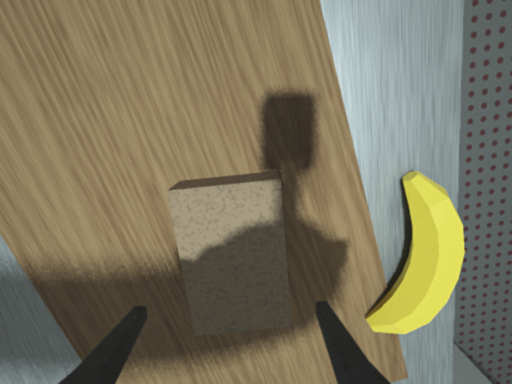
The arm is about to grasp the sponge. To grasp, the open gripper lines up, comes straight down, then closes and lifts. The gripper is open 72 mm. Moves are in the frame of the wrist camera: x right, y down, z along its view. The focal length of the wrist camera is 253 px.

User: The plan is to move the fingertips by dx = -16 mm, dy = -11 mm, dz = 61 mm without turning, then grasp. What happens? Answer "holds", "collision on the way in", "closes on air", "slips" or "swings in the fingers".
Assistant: collision on the way in

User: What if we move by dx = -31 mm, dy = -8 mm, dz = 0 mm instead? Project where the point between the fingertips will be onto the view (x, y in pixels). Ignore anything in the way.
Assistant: (159, 291)

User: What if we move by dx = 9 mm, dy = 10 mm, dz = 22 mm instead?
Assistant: (253, 308)

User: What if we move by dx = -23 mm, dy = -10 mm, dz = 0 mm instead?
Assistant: (177, 286)
